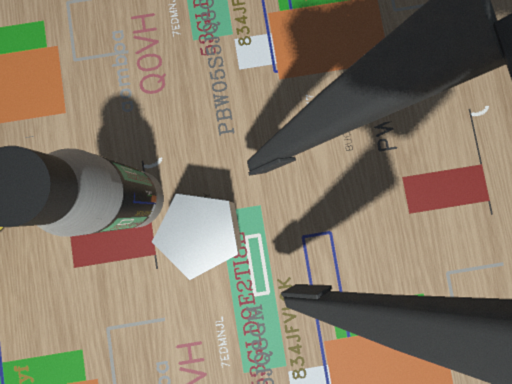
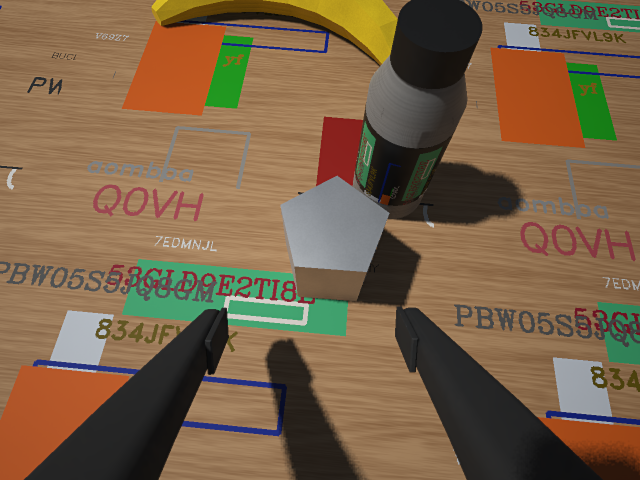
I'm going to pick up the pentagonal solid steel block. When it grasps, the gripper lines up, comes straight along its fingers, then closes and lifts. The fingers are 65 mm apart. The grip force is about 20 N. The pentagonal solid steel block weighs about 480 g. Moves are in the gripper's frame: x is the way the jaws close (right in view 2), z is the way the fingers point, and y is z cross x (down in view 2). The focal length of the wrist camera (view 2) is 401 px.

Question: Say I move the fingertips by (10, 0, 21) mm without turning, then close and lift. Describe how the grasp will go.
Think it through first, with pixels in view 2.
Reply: Open fingertips: (261, 300) and (408, 299)
Their height above the table: 22 mm
Way in: clear.
Between the pads: nothing. They close 1 mm to the side of it.
Answer: The fingers miss it, and close on air.
